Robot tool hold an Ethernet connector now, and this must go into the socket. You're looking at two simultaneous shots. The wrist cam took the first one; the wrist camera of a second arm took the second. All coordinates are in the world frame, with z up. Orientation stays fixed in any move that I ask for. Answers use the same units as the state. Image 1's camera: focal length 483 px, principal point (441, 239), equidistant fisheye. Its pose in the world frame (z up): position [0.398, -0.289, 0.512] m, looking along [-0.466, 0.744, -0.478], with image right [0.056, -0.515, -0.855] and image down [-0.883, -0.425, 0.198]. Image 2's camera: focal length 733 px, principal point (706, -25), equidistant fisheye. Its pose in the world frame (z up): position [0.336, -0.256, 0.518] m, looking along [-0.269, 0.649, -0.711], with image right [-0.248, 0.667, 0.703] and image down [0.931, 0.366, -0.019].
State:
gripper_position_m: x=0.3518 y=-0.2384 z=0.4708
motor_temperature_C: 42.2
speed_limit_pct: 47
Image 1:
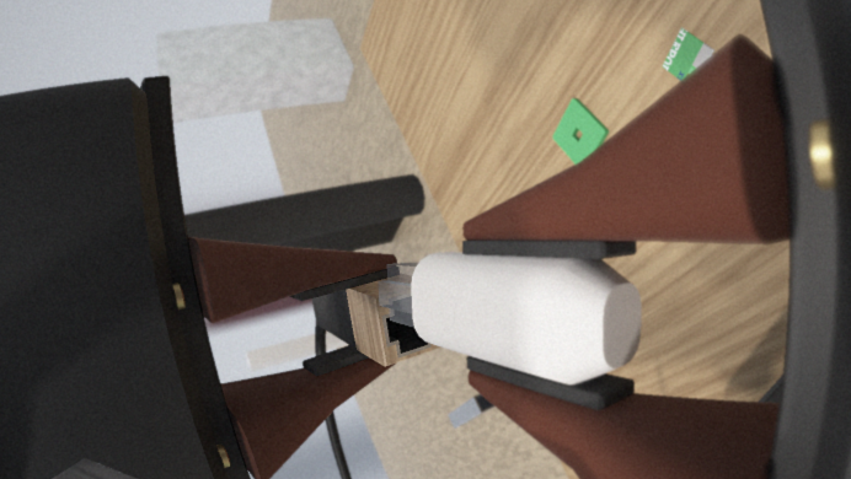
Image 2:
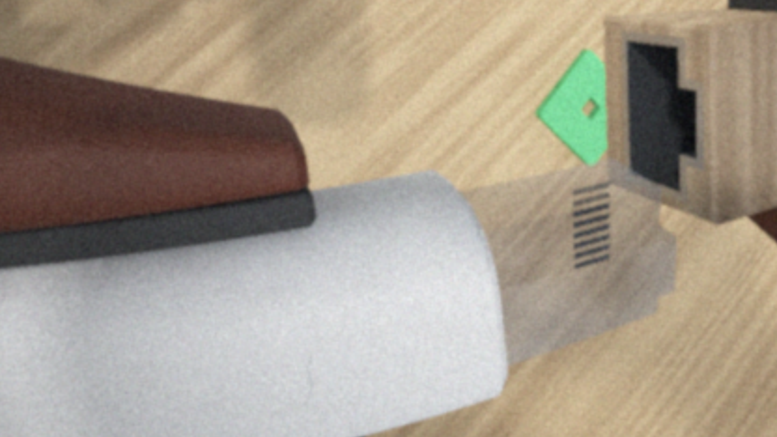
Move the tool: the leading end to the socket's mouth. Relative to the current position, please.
x=-0.0102 y=0.0008 z=-0.0028
